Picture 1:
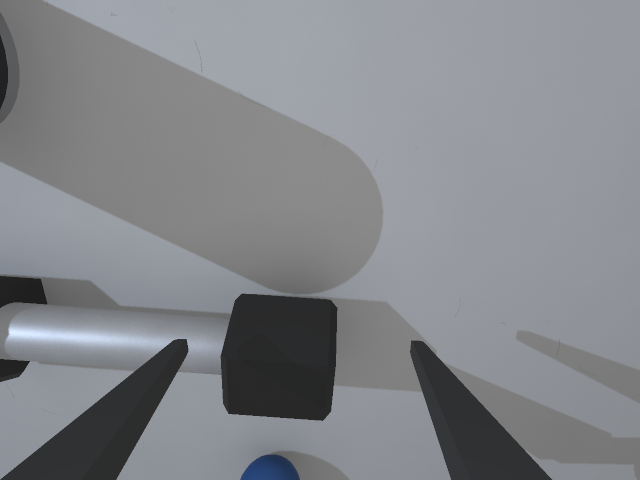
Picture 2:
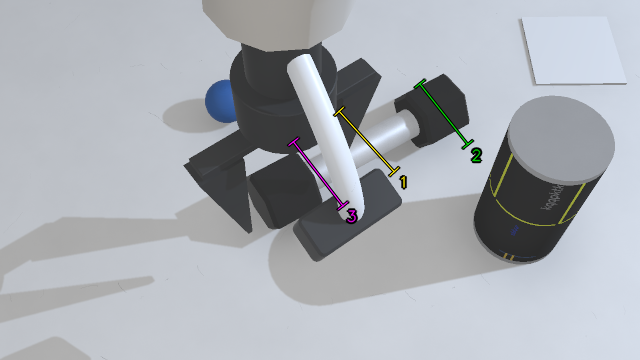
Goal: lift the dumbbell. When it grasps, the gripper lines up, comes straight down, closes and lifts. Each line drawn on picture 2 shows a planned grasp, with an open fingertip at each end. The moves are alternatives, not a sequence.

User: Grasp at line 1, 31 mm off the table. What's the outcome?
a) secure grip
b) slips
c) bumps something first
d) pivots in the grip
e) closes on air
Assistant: b

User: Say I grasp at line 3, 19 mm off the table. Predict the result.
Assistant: It swings in the fingers, since they grip too far from its center of mass.
